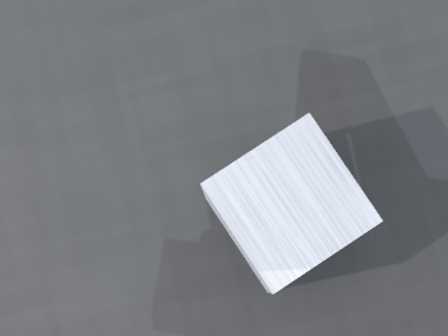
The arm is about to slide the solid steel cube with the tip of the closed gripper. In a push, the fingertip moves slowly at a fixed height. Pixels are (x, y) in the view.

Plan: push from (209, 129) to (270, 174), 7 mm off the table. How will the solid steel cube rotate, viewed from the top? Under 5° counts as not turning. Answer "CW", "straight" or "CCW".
CW
